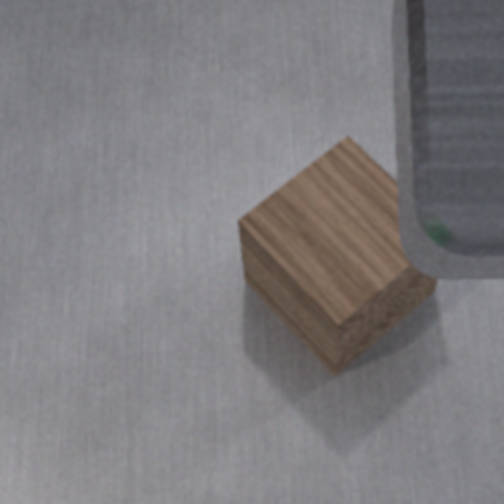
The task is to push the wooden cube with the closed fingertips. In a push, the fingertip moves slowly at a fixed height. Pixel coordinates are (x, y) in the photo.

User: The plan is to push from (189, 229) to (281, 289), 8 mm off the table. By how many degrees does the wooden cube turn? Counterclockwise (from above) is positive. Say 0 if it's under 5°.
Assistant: 29
